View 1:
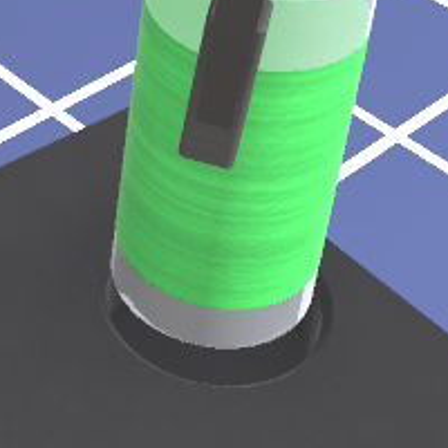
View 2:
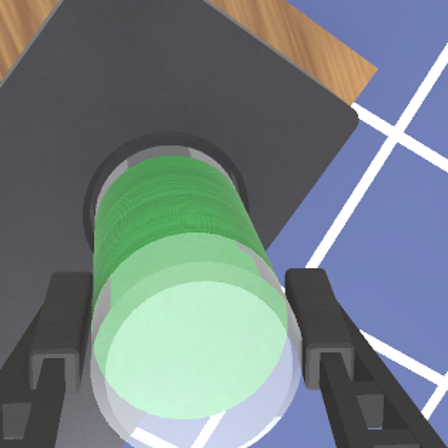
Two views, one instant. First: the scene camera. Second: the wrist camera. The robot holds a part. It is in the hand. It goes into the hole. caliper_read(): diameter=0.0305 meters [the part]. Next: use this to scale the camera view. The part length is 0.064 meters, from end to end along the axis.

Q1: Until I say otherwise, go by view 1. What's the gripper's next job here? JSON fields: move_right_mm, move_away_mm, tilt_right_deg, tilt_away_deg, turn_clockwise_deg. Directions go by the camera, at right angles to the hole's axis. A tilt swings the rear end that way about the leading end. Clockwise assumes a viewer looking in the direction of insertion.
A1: {"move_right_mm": 1.0, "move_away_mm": 0.0, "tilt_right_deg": 0, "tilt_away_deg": 0, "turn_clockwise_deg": 0}
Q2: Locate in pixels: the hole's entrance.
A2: (214, 294)
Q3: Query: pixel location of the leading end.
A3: (210, 280)
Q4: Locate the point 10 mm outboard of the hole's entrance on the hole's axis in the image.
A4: (223, 245)
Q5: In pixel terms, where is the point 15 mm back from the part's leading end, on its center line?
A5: (223, 205)
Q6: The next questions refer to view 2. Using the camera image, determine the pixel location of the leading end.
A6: (167, 212)
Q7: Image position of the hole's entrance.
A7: (166, 212)
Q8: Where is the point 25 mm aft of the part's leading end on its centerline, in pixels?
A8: (177, 259)
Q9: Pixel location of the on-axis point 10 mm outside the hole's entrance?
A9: (170, 229)
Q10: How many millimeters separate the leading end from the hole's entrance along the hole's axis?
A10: 2.6 mm
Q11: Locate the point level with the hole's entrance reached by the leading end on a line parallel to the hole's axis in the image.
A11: (166, 208)
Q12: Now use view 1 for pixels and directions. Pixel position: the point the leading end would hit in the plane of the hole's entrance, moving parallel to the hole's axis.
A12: (208, 293)
